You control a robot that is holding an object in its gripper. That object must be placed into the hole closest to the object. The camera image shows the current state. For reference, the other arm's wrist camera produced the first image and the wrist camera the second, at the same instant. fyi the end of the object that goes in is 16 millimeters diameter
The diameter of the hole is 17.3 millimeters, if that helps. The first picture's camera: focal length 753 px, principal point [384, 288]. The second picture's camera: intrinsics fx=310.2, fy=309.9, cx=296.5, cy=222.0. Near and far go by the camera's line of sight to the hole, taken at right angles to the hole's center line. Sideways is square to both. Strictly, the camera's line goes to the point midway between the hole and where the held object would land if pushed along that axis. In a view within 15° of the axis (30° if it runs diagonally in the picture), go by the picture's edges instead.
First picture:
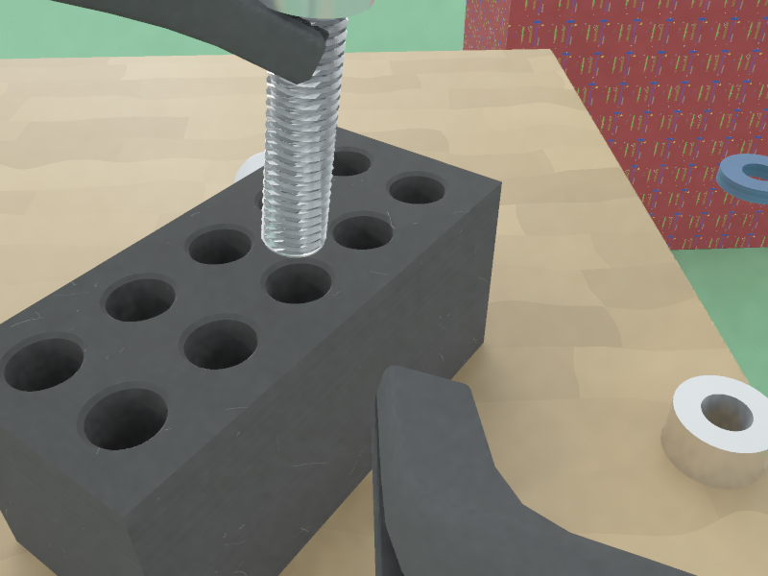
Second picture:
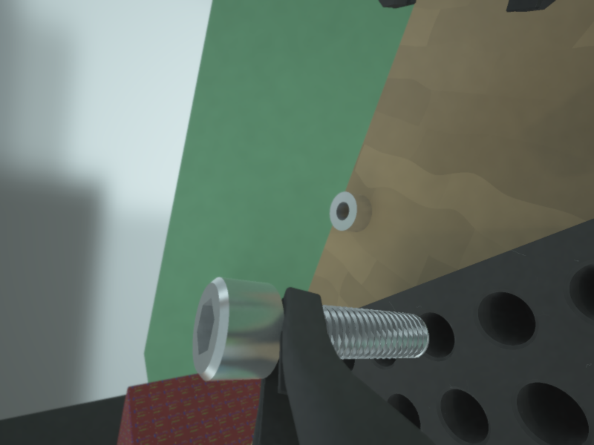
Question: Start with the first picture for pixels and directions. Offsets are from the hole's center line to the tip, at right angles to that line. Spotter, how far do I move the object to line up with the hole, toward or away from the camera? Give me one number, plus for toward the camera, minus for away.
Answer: -2.2 mm
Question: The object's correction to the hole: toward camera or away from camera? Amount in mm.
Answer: Away from camera, 2.2 mm.
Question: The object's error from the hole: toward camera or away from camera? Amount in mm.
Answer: Toward camera, 2.2 mm.
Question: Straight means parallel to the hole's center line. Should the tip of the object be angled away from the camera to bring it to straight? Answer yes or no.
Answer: no
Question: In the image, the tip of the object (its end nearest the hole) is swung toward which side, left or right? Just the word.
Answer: left
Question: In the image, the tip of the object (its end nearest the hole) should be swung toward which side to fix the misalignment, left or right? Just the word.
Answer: right
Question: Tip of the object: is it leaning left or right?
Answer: Left.
